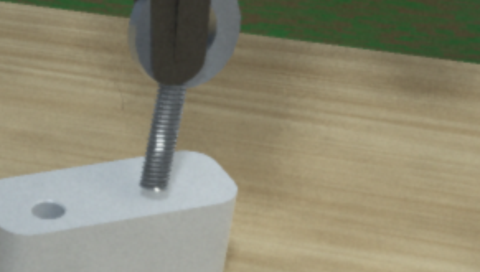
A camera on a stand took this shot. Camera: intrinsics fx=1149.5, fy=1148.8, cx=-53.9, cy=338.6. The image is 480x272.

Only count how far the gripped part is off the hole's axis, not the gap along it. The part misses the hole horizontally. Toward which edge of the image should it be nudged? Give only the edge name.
left
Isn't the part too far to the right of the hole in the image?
Yes
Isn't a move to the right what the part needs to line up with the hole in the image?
No
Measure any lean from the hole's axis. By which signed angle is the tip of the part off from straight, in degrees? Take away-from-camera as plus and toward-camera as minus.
-18.3°
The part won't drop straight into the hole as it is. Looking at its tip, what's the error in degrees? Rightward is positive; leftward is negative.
-4.9°
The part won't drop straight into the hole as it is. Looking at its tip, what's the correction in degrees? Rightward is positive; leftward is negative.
+4.9°
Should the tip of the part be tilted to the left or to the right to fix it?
The tip should be tilted to the right.
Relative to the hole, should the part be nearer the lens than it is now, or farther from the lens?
Nearer
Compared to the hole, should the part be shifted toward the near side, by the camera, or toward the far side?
Toward the near side, 7 mm.
